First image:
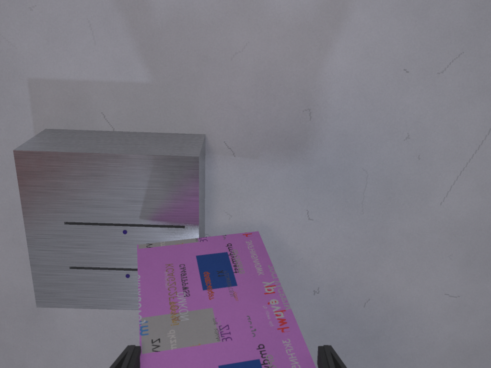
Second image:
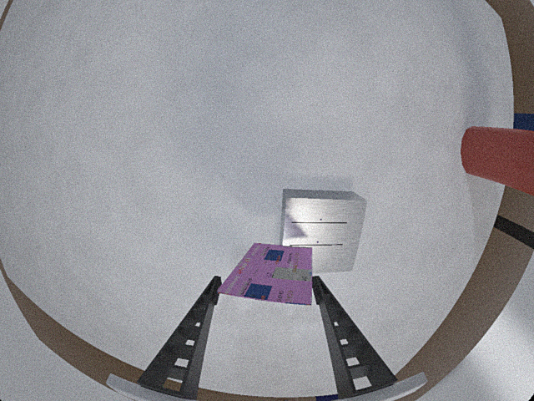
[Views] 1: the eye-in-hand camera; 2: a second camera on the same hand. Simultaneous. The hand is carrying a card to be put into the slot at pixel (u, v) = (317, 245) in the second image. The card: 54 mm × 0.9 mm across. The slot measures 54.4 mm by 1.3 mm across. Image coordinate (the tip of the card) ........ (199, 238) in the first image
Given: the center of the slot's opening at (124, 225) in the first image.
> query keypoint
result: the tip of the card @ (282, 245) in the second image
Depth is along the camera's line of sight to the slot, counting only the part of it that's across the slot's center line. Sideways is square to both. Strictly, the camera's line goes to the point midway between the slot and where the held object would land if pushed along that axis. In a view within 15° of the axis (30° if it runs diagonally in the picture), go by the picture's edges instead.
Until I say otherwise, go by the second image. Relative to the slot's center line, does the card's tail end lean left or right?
left

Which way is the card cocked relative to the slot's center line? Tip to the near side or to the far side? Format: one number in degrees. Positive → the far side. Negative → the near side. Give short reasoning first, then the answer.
Tip at (282, 245)
50 mm back along its center line: (273, 270)
If it were straight, that would be at (288, 278)
The difference has a component of 10.6 px to the near side
At about 1.13 px/mm, that's 10.6 / 1.13 = 9.4 mm
Its tail end leans asin(9.4 / 50) = 11° that way, so its tip points to the far side
Answer: 11

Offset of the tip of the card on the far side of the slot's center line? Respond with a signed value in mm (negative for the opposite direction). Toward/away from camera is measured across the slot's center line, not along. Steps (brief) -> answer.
The second image: tip at (282, 245), slot at (317, 245)
The first image: tip at (199, 238), slot at (124, 225)
Let g be the gap along the axis, d the offset away from the second image's camera, and s the offset to the right in the second image
s ≈ -30.9 mm
In the second image it looks -13.2 mm out along the axis: 0.53 g + 0.84 d + 0.12 s = -13.2
In the first image it looks -8.9 mm out along the axis: 0.5 g - 0.57 d + 0.66 s = -8.9
Solving: g = 5.9 mm, d = -15.0 mm
Answer: -15.0

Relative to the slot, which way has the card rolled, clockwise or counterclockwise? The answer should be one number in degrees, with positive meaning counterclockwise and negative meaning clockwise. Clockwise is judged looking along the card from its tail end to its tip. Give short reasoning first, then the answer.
Across its tip, its midline runs from (255, 243) to (310, 247)
Matched to the slot, that would run from (255, 242) to (310, 248)
So it's rolled about 2° counterclockwise
Answer: 2
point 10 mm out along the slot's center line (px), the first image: (119, 235)
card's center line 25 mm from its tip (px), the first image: (207, 274)
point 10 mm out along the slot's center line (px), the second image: (319, 250)
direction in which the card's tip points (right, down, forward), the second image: [0.21, -0.12, 0.97]
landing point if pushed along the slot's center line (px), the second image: (282, 242)
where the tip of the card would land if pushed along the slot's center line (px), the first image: (200, 232)
